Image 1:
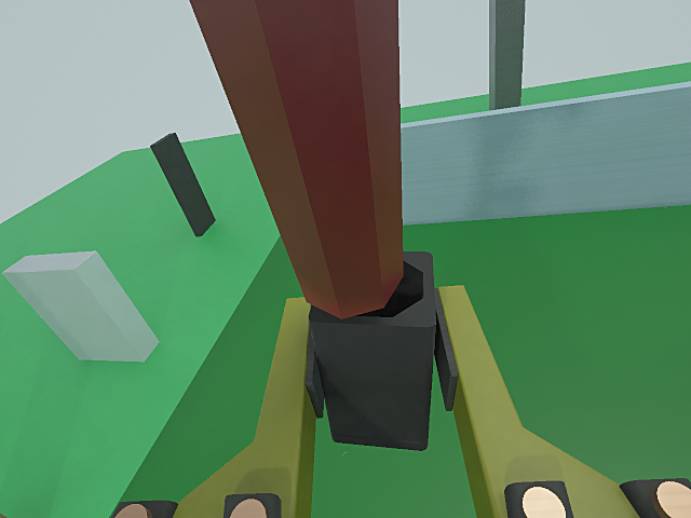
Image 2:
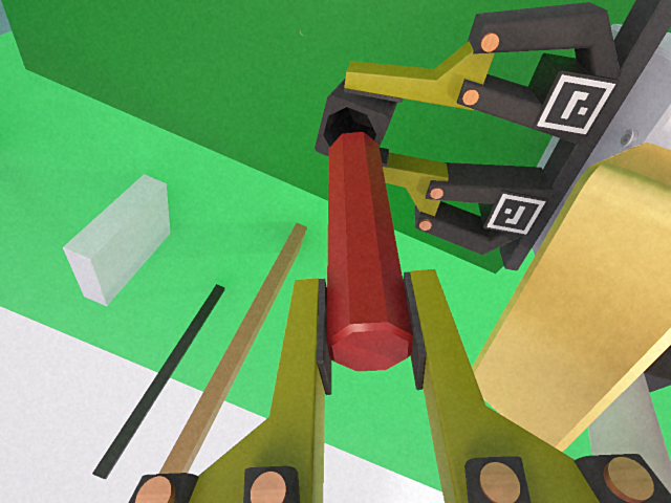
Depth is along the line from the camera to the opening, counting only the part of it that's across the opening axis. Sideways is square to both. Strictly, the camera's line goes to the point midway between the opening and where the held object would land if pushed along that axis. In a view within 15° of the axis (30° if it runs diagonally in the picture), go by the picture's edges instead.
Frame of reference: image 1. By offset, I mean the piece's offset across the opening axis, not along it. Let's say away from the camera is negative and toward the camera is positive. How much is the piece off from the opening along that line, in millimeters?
+3.3 mm
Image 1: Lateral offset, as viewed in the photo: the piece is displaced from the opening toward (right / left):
Left
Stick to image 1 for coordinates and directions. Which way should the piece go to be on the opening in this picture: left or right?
right
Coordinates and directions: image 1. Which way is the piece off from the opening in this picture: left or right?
left
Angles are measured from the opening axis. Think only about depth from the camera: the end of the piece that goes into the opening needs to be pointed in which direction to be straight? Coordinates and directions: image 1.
Toward the camera
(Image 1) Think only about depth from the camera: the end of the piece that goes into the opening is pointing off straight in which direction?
Away from the camera
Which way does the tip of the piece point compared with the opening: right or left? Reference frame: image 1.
Right
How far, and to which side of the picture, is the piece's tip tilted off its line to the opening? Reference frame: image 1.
3° to the right
